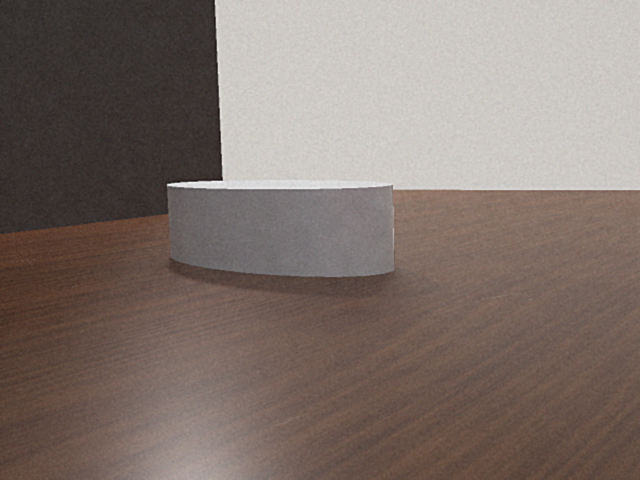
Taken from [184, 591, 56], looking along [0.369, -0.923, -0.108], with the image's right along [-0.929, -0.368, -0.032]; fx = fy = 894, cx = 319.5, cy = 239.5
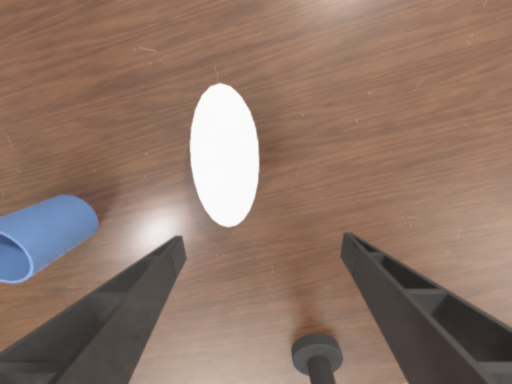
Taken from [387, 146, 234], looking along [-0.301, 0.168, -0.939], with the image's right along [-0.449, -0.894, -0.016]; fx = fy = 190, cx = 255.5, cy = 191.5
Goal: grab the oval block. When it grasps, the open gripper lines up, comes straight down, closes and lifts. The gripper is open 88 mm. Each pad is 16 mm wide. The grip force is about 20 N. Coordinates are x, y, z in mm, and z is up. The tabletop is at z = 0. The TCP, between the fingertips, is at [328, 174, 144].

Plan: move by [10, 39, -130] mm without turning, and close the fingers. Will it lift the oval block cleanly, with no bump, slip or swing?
Yes

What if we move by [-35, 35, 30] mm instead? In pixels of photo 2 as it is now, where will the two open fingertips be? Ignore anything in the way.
[144, 361] and [320, 361]

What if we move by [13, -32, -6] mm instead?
[225, 202] and [388, 198]

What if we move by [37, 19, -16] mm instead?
[133, 196] and [279, 192]

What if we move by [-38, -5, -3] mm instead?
[226, 286] and [366, 284]

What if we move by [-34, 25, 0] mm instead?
[183, 301] and [320, 300]

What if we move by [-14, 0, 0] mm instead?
[198, 265] and [349, 263]

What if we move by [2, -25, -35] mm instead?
[230, 202] and [355, 199]

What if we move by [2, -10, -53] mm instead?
[216, 201] and [325, 198]
